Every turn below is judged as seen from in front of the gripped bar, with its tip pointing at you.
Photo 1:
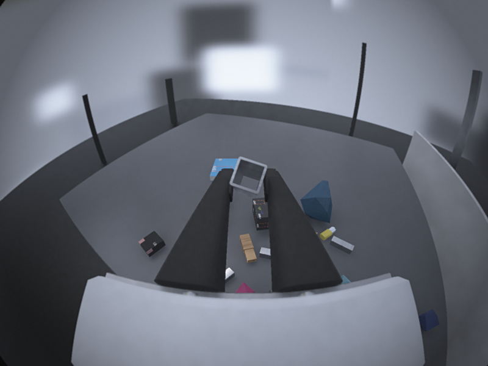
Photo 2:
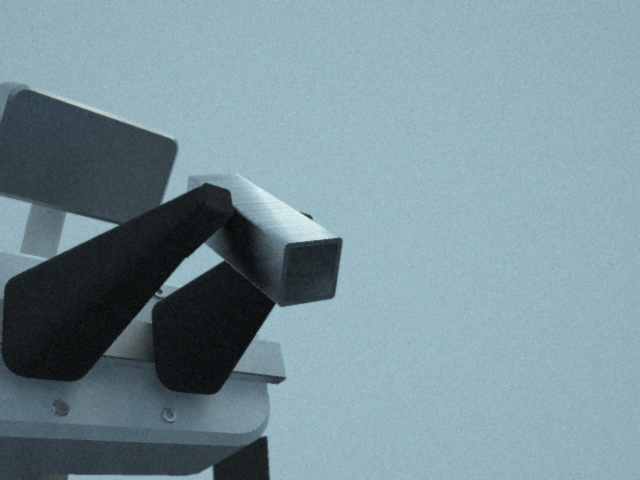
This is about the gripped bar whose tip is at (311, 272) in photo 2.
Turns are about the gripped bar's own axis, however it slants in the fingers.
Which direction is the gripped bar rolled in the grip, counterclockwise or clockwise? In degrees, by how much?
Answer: counterclockwise, 19°
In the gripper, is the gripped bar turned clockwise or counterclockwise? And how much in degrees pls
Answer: counterclockwise, 19°
